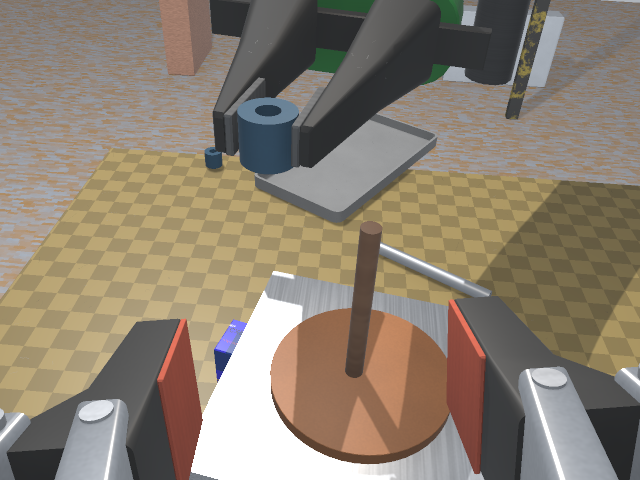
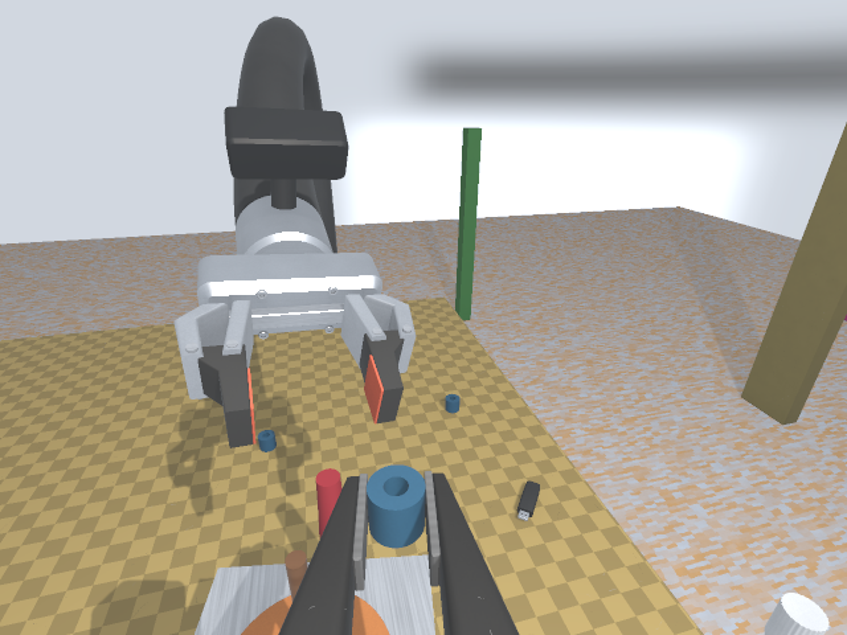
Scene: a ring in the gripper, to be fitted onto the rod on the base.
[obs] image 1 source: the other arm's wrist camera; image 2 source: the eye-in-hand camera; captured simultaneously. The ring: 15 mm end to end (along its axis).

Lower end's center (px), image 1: (268, 159)
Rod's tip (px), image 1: (371, 227)
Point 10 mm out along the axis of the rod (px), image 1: (374, 198)
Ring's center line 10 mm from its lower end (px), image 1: (268, 127)
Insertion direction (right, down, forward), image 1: [-0.04, 0.78, 0.62]
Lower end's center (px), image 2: (397, 523)
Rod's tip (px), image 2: (295, 559)
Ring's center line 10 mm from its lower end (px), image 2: (396, 498)
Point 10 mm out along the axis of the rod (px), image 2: (291, 536)
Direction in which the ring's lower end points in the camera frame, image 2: [-0.01, 0.90, 0.44]
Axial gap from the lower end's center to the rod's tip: 15.3 mm
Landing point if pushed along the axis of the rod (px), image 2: (397, 558)
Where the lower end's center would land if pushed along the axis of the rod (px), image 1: (269, 205)
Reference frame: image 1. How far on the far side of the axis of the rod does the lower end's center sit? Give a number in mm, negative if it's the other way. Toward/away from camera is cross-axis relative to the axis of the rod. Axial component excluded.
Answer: 8.7
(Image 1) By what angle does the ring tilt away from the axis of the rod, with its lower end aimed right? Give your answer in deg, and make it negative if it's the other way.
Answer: 0
